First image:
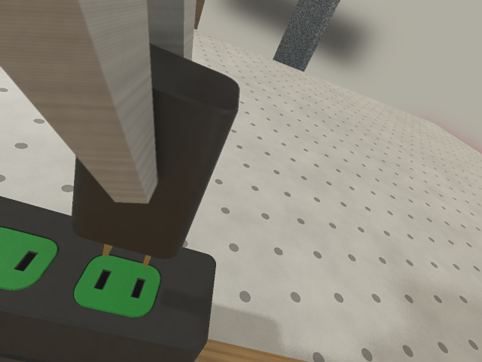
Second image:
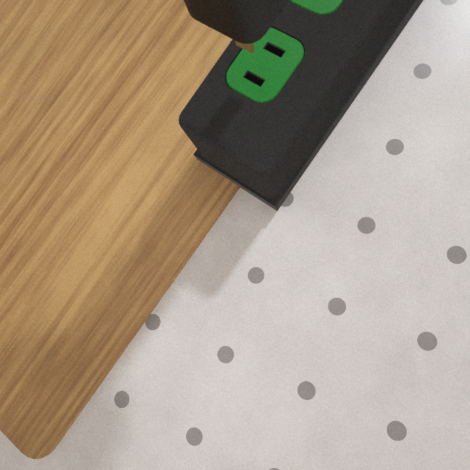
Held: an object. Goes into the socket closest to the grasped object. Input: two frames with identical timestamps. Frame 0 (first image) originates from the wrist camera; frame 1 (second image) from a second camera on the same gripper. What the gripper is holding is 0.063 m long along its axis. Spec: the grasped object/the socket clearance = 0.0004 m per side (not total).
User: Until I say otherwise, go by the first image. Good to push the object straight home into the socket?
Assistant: Yes. It's lined up and straight, so guide it straight in.
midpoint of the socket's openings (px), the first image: (120, 283)
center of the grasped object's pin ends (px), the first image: (128, 254)
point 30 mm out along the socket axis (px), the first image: (134, 228)
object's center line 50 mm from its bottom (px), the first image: (161, 122)
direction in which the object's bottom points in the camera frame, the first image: [-0.37, 0.76, 0.53]
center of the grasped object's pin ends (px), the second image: (257, 31)
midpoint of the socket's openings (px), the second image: (264, 63)
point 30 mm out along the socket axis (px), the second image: (250, 0)
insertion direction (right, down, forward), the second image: [0.20, 0.16, 0.97]
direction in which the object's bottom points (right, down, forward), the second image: [0.20, 0.16, 0.97]
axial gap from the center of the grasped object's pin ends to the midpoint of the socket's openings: 17.0 mm
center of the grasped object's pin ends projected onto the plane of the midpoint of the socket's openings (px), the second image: (264, 64)
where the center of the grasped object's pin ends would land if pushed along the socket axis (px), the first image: (120, 283)
